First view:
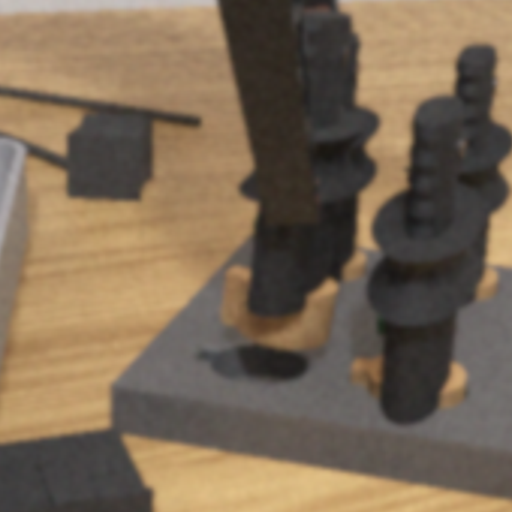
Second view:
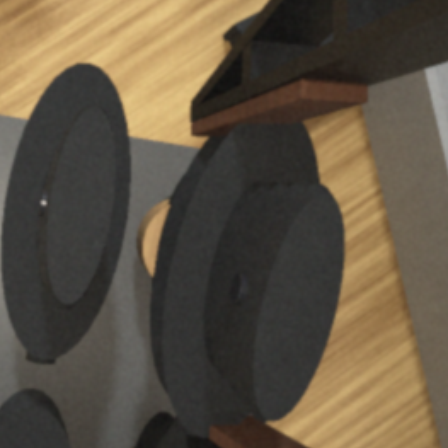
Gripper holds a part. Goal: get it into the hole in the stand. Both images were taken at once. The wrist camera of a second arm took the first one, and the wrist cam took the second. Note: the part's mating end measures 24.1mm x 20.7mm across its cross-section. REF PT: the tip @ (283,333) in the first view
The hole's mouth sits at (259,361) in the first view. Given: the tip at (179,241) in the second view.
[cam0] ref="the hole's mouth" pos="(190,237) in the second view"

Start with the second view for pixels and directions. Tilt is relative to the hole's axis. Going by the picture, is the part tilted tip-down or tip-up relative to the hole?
tip-up
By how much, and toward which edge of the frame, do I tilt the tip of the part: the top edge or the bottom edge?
6° toward the bottom edge
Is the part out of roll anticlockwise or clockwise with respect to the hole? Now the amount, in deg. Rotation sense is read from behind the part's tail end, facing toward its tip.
Clockwise, 3°
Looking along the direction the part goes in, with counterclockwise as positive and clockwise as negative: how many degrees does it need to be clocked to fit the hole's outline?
3°
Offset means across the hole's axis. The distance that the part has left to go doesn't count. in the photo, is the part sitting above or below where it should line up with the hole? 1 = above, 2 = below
2
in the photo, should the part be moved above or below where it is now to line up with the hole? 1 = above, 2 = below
1
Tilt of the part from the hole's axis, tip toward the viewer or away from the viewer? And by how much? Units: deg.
Away, 4°
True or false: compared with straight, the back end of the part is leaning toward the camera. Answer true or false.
true
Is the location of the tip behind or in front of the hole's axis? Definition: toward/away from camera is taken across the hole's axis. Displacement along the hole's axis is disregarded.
In front
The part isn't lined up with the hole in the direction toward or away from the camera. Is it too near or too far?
Too near
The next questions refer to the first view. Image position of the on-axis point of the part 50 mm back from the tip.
(313,106)
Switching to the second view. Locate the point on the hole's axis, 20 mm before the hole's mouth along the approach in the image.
(218,238)
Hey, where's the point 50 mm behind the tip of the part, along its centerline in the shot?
(247,280)
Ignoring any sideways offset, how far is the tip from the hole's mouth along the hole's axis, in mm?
7 mm
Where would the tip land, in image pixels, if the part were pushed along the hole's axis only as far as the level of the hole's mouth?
(171,240)
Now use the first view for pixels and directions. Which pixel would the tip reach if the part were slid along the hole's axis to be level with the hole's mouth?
(281,361)
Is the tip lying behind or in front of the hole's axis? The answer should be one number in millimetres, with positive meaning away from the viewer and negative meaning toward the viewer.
0
